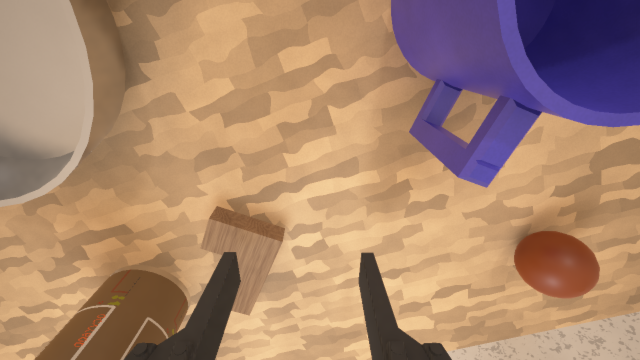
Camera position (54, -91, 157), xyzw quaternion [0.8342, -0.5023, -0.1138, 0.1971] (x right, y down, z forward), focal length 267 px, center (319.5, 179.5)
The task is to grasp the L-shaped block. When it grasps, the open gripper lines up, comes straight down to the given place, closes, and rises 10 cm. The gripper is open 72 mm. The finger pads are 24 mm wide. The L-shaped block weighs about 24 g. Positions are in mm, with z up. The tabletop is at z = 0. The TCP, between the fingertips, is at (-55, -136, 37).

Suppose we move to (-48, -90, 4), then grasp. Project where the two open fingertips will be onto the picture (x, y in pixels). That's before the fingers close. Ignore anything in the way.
(189, 199) and (298, 200)

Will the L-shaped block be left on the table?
Yes.
